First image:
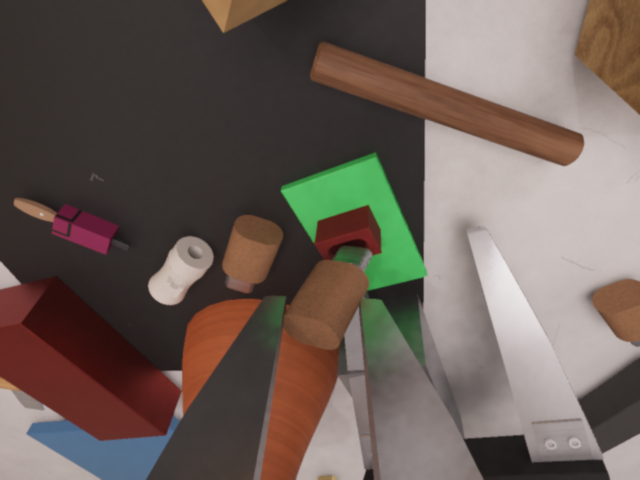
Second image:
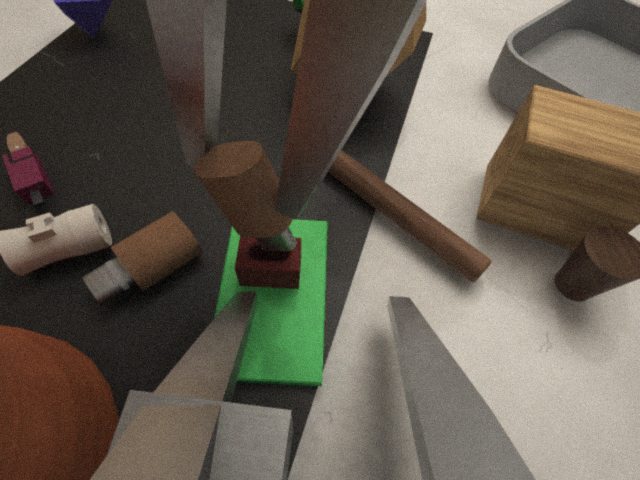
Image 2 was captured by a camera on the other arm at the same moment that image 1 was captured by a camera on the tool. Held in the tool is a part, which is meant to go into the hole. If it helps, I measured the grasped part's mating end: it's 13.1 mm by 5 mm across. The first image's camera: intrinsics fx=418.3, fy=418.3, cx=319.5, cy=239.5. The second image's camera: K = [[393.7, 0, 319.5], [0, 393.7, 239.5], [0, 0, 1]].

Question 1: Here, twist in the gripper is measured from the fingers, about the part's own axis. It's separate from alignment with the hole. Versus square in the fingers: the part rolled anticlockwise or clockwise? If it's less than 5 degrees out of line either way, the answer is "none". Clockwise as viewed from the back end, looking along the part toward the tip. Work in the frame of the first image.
anticlockwise

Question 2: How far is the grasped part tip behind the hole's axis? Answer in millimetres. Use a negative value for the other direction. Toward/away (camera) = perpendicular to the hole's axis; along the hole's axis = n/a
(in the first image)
-2.2

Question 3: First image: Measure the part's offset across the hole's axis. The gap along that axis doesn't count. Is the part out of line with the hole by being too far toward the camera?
Yes

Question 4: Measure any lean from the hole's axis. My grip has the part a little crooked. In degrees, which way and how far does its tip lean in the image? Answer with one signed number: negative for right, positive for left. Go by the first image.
-21°

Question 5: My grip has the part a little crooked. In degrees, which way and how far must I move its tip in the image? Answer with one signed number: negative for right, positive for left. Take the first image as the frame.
21°

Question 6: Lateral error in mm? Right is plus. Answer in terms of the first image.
3.0 mm

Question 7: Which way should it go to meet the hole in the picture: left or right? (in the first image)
Left

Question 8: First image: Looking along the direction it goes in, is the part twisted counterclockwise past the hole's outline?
No.

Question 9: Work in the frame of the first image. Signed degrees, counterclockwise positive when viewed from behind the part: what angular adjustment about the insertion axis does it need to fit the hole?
+10

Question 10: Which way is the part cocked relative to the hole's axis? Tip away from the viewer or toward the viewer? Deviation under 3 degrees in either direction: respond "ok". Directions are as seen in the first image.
ok

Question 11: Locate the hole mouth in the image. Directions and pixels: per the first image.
(348, 249)

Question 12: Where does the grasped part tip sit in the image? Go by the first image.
(355, 251)

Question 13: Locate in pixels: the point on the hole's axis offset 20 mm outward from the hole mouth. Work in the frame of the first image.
(345, 289)

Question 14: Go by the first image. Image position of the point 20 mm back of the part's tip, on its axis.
(333, 290)

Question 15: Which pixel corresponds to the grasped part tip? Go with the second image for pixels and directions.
(279, 245)

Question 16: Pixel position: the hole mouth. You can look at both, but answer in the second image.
(268, 251)

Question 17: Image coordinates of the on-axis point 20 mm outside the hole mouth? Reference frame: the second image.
(264, 217)

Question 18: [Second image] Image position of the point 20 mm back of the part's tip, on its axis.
(254, 204)

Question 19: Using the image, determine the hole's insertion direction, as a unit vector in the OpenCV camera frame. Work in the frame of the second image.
[-0.05, 0.54, 0.84]

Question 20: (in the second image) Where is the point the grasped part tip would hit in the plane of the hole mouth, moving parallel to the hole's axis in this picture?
(279, 250)

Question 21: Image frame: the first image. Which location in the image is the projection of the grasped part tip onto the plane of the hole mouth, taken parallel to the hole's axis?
(356, 245)

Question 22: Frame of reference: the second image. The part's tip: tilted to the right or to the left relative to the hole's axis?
right

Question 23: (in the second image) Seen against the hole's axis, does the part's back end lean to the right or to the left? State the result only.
left
